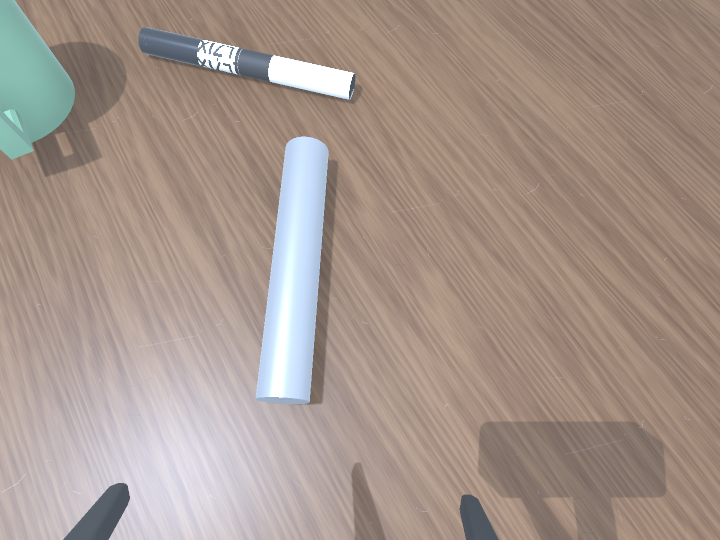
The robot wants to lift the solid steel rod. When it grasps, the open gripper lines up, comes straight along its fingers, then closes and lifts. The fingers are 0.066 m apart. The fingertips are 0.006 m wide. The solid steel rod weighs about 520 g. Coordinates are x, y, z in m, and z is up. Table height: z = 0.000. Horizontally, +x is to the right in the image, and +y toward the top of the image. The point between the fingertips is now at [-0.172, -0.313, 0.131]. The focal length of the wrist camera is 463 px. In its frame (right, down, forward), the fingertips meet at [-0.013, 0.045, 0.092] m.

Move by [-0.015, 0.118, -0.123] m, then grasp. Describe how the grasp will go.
It's held firmly, and lifts cleanly.

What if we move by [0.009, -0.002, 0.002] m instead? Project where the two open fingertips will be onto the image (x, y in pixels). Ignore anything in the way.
[171, 503] and [510, 514]

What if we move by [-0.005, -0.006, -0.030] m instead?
[158, 510] and [418, 519]

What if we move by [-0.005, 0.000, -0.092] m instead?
[221, 478] and [393, 484]

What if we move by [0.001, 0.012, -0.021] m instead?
[177, 433] and [439, 442]

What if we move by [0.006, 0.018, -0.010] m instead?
[190, 402] and [470, 412]

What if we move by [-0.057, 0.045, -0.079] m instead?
[90, 353] and [260, 359]

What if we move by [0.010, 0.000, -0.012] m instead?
[198, 488] and [493, 498]
